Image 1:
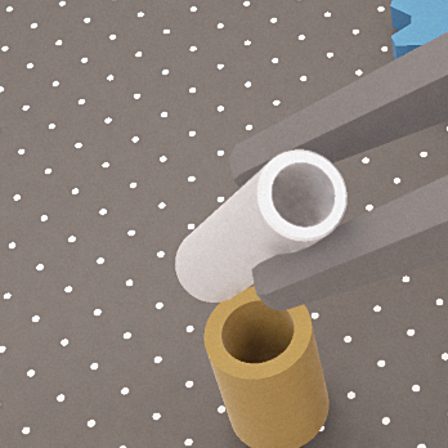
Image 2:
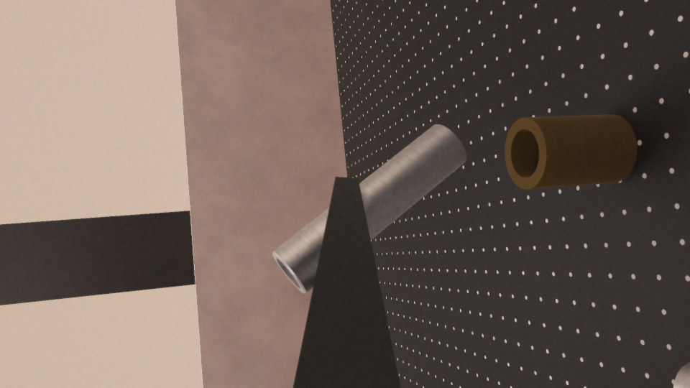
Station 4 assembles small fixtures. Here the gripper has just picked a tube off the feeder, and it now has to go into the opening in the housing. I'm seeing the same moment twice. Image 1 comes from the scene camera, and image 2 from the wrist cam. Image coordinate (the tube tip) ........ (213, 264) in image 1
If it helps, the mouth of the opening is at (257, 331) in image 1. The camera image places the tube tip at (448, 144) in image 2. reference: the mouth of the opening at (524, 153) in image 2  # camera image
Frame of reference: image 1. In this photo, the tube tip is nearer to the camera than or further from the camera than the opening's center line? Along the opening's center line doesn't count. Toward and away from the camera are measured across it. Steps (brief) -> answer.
Image 1: tip at (213, 264), opening at (257, 331)
Image 2: tip at (448, 144), opening at (524, 153)
Let g be the gap along the axis, d the offset away from image 1's camera, and s the offset to the right in image 1
s ≈ -4.5 mm
In image 1 it looks 14.0 mm out along the axis: 0.54 g + 0.84 d + 0.01 s = 14.0
In image 2 it looks 20.7 mm out along the axis: 0.83 g - 0.22 d - 0.51 s = 20.7
Solving: g = 22.7 mm, d = 2.1 mm
Final answer: Further
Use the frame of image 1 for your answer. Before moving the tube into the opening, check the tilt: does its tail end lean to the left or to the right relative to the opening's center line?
Right
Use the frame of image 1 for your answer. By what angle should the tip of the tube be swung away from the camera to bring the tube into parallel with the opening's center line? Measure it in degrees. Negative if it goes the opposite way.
-29
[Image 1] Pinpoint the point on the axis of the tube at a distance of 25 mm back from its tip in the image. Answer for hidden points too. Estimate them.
(247, 238)
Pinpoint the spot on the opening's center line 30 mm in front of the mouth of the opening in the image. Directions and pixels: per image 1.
(233, 244)
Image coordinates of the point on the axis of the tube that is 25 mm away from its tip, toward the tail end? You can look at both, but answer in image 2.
(384, 196)
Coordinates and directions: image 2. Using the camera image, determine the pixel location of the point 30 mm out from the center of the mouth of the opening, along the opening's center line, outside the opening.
(430, 158)
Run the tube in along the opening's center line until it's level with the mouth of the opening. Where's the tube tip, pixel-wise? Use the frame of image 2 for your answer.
(517, 141)
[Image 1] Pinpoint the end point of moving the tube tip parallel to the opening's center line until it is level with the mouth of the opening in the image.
(232, 329)
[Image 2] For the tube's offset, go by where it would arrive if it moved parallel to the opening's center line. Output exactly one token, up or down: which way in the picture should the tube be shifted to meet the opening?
down
